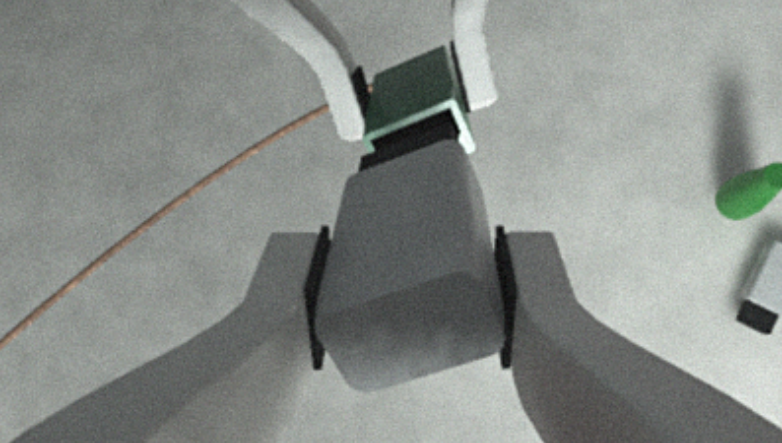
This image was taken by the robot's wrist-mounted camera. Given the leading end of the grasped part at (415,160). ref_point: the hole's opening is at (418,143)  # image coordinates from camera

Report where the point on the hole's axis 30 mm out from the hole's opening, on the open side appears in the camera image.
(420,208)
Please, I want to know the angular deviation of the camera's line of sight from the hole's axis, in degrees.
23°
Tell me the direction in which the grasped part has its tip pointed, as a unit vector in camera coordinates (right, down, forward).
[-0.01, -0.50, 0.87]
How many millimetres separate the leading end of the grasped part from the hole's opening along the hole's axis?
16 mm
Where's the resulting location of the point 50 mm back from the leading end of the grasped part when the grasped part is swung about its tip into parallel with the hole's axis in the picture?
(415,321)
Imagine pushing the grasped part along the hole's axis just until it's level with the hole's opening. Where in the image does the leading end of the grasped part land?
(415,130)
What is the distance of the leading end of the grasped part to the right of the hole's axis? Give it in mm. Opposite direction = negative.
-1
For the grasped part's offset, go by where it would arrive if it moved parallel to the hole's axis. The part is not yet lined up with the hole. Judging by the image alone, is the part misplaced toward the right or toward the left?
Toward the left
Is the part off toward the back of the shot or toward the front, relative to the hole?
Toward the front
